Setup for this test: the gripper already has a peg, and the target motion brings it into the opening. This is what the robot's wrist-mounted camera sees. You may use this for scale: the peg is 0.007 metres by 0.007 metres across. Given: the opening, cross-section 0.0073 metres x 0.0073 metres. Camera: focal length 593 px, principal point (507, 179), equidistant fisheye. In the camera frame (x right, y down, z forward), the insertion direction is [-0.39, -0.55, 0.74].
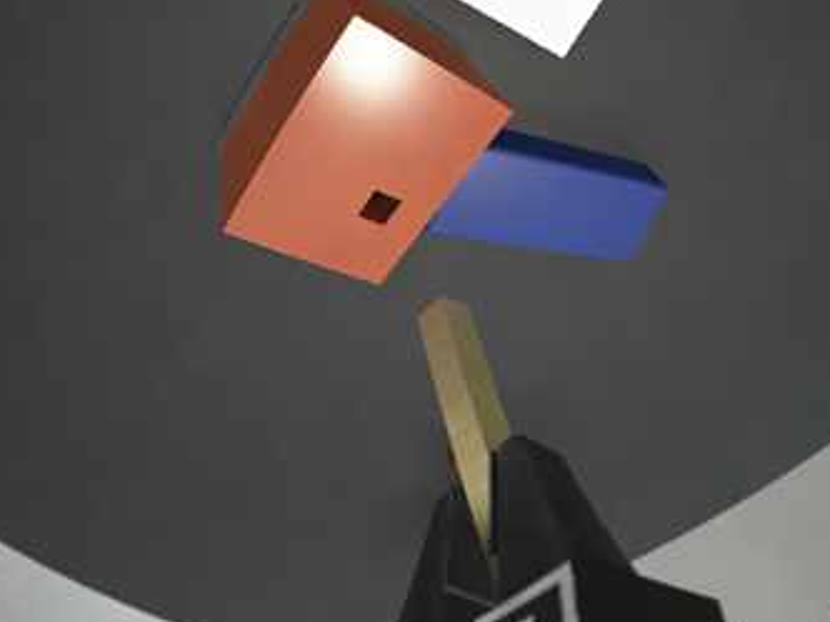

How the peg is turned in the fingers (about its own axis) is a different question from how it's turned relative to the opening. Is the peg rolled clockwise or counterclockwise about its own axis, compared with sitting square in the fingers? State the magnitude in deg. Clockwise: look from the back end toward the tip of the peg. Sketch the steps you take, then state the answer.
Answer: Across its tip, its midline runs from (431, 321) to (454, 301)
Square in the fingers, that would run from (431, 321) to (454, 301)
So it's rolled about 0°
Answer: 0 degrees
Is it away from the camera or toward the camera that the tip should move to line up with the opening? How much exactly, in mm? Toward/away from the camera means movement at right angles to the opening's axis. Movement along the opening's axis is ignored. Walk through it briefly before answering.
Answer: Tip at (442, 311), opening at (380, 208)
Gap along the axis ≈ 30.2 mm
Pushed straight in, it lands at (400, 216)
Its miss has a component of 14.7 px away from the camera
Scale that way ≈ 3.44 px/mm
Offset = 14.7 / 3.44 = 4.3 mm
Answer: Toward, 4.3 mm
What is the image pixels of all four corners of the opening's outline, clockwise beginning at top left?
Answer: (375, 190), (402, 202), (384, 226), (358, 215)
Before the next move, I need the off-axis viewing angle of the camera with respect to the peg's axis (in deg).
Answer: 56 degrees
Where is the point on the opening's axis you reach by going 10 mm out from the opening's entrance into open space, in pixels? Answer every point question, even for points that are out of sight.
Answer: (391, 237)
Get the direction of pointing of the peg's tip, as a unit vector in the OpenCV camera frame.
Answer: [-0.29, -0.66, 0.69]
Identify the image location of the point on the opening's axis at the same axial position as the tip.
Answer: (418, 305)
